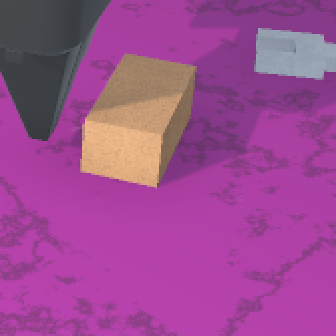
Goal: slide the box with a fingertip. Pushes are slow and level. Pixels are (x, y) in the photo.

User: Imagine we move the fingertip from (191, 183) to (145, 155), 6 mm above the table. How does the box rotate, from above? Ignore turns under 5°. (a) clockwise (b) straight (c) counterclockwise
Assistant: a
